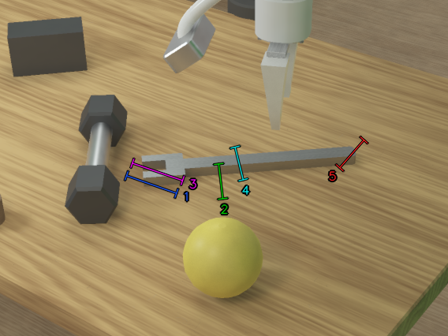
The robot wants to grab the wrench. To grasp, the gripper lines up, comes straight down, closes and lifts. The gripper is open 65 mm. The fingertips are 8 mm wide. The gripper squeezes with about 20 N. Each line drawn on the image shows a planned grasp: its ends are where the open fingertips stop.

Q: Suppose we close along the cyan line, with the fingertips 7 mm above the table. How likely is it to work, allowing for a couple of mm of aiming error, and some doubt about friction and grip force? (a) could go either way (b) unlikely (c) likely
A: c
